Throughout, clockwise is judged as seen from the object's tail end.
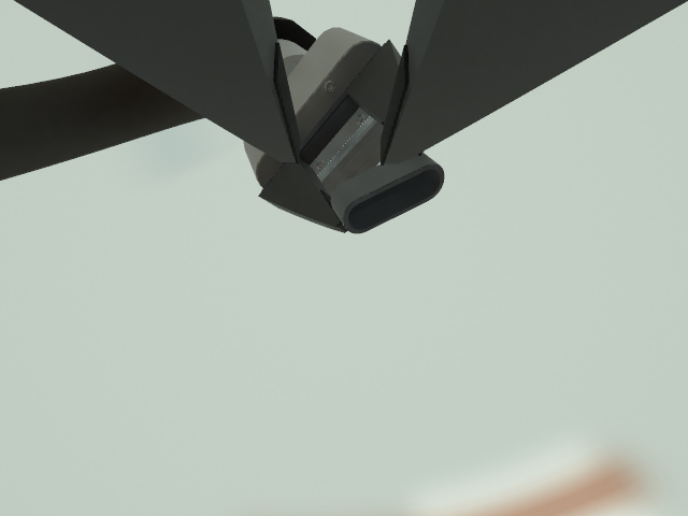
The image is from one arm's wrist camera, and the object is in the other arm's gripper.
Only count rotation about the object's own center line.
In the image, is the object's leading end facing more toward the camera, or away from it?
toward
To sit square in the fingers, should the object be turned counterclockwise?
no
